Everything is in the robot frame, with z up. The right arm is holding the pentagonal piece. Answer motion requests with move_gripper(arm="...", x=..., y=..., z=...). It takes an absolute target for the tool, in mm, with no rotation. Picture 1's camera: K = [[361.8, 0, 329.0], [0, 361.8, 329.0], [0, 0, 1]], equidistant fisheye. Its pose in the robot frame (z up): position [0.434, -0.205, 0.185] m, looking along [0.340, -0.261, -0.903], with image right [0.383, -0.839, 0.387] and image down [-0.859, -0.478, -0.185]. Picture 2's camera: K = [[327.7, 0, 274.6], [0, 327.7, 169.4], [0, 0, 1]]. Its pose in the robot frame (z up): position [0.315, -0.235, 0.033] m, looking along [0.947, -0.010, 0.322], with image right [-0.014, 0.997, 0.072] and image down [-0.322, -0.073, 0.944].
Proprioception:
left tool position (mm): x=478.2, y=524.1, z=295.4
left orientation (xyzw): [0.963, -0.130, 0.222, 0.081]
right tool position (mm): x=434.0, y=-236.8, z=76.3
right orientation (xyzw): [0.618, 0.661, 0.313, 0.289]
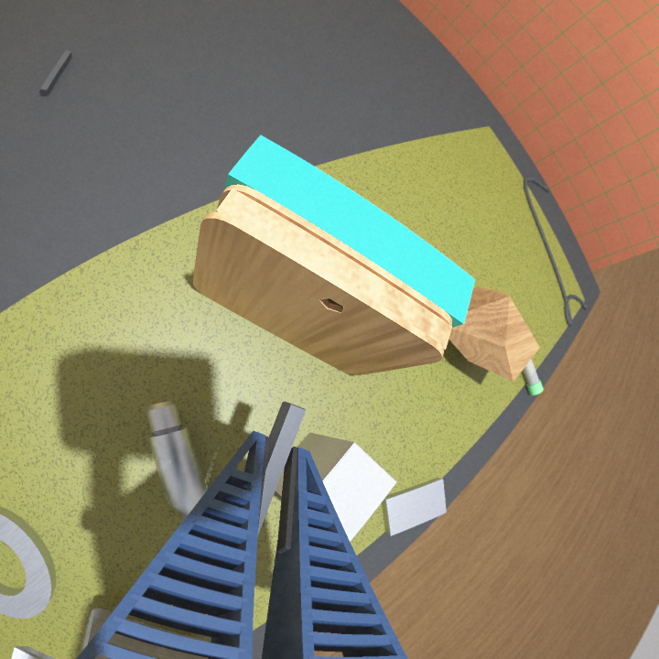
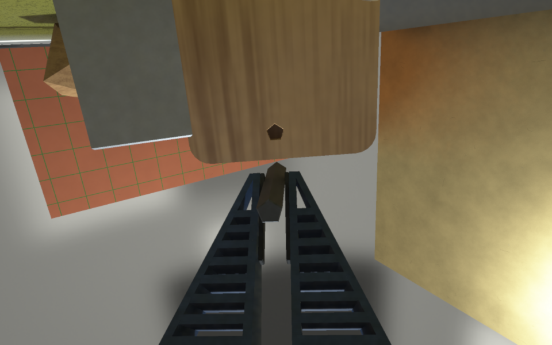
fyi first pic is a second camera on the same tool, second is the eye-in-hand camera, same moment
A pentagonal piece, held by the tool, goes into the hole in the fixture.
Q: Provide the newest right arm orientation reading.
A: [0.618, 0.661, 0.313, 0.289]
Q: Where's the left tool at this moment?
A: x=478.2, y=524.1, z=295.4
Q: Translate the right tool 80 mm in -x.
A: move_gripper(arm="right", x=354.0, y=-236.8, z=76.3)
